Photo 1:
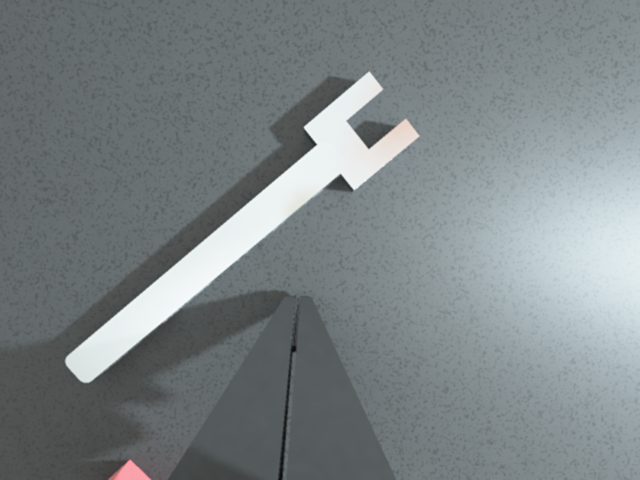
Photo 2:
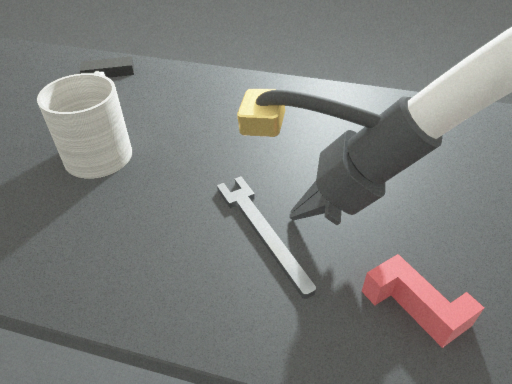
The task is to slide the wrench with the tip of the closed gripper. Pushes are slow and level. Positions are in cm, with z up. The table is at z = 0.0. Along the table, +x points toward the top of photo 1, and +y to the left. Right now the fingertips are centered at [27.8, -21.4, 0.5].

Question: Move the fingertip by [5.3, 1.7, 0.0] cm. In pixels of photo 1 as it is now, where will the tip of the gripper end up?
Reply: [258, 177]

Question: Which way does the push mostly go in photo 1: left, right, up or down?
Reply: up

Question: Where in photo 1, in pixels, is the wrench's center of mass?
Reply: [245, 231]

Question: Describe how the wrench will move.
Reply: It slides, and turns counterclockwise by about 10° (seen from above).

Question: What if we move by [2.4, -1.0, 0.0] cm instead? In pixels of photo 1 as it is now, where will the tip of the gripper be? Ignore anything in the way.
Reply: [320, 245]
